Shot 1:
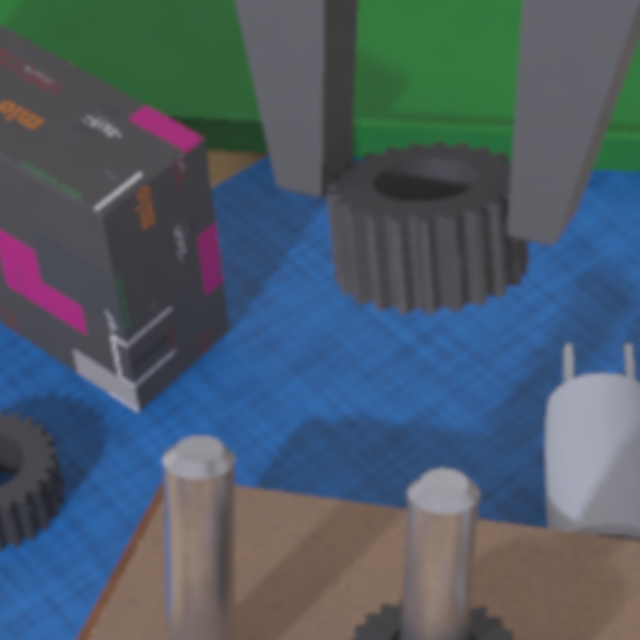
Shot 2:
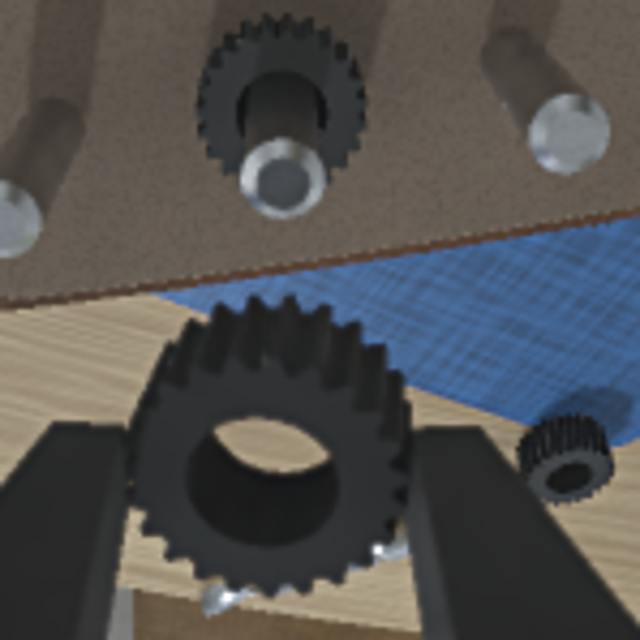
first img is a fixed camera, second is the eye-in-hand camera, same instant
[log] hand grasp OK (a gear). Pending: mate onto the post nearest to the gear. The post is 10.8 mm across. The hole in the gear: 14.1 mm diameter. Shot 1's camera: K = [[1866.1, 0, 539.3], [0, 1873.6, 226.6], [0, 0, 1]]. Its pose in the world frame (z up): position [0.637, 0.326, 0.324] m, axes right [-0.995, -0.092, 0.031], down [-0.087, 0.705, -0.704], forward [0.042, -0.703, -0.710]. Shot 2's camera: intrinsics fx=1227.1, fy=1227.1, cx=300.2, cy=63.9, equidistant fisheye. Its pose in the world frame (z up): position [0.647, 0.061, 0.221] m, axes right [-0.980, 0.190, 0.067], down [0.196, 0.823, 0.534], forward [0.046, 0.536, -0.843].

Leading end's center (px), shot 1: (432,269)
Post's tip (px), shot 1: (444,482)
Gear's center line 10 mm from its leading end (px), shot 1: (427,202)
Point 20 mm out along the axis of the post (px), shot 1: (451,368)
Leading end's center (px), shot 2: (278,412)
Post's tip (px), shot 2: (282,184)
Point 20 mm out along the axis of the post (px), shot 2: (284,243)
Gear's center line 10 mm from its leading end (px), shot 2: (266,466)
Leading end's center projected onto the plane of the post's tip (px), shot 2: (277,254)
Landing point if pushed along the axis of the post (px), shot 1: (418,517)

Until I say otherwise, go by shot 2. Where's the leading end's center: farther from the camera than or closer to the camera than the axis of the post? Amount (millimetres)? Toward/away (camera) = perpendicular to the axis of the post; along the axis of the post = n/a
9.7 mm farther

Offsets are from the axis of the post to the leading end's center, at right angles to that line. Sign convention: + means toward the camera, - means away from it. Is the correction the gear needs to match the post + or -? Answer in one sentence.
The correction is +.

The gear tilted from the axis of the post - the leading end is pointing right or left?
Right
